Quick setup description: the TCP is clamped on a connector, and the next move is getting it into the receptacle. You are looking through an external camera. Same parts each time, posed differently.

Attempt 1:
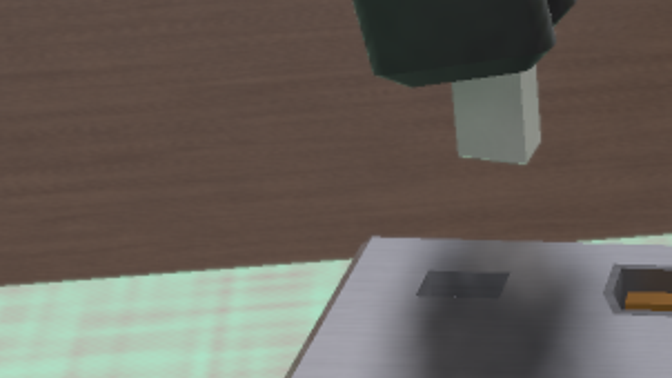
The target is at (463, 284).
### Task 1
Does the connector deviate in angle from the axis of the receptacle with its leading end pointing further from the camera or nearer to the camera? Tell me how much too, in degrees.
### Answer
further, 7°
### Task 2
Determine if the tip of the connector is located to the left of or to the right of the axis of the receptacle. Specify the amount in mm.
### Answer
right, 4.5 mm
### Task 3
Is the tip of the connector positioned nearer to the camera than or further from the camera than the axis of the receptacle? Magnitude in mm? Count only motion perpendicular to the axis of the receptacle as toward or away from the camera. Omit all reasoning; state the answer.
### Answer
further, 25.7 mm
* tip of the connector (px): (499, 151)

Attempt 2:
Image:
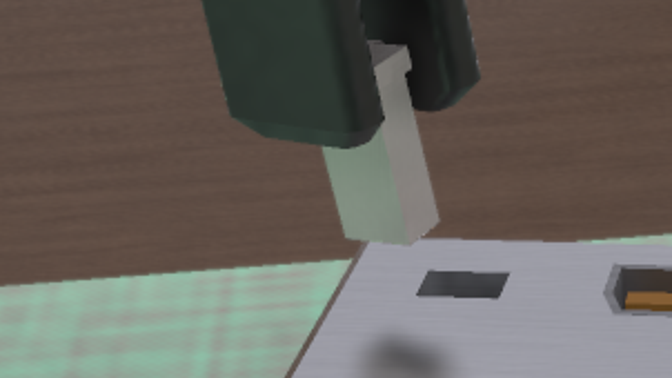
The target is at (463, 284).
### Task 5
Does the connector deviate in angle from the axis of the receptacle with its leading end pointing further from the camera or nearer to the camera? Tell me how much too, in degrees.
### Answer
nearer, 1°
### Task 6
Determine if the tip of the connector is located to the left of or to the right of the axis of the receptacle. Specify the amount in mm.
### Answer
left, 5.6 mm
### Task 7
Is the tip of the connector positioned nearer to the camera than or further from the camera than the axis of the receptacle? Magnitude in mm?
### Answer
nearer, 0.7 mm
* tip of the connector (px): (393, 232)

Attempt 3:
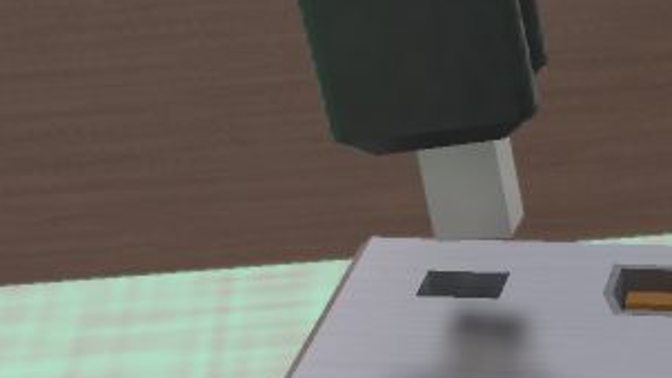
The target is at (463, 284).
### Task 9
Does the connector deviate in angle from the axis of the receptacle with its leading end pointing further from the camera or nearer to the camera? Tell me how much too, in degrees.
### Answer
nearer, 2°
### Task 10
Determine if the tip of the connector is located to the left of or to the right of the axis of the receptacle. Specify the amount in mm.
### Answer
right, 2.0 mm
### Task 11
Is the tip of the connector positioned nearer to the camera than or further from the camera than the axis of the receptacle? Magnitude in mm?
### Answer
further, 1.2 mm
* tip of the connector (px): (480, 230)

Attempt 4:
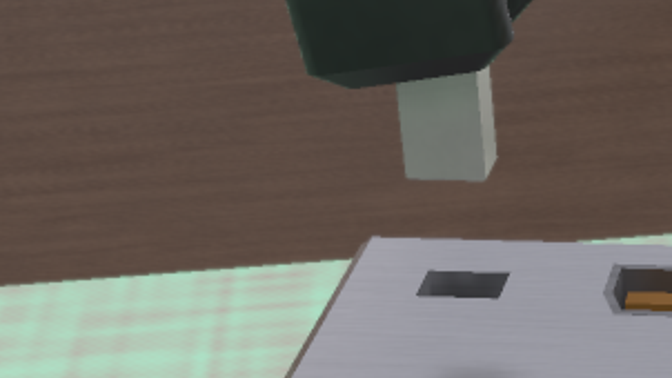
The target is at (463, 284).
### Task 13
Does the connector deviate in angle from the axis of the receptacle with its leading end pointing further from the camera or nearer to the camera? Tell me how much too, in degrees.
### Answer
0°
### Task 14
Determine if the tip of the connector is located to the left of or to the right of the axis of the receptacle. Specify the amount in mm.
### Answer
0.0 mm
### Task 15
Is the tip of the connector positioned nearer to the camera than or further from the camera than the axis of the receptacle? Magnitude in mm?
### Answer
0.0 mm
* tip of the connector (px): (452, 170)

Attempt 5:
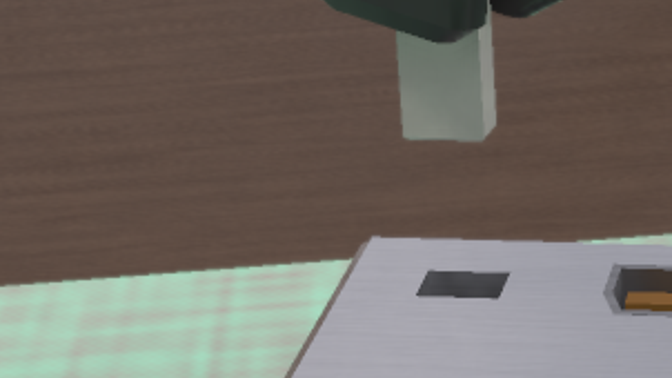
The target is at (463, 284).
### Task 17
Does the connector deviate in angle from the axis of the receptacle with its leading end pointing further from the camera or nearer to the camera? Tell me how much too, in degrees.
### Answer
nearer, 8°
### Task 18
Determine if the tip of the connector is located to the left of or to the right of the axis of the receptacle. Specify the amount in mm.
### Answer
right, 0.1 mm
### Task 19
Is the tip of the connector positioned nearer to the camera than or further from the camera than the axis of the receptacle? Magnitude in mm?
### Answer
nearer, 1.4 mm
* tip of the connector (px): (450, 134)

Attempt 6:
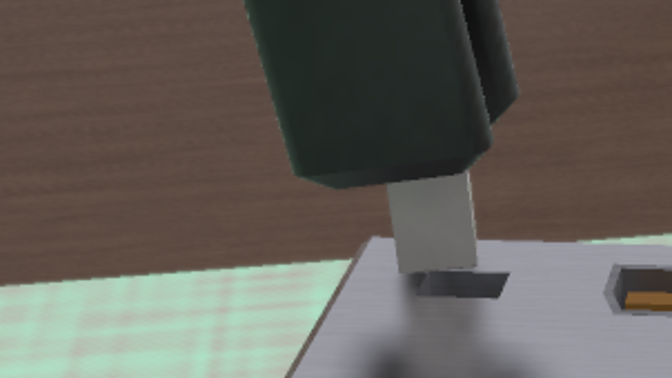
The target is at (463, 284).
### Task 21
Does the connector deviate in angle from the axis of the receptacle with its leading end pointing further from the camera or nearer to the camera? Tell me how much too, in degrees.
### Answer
further, 2°
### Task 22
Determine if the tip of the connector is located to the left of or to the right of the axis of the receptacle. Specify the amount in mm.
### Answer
left, 1.9 mm
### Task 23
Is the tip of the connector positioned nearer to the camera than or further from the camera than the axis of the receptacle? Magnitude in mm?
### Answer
further, 3.3 mm
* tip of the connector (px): (438, 260)
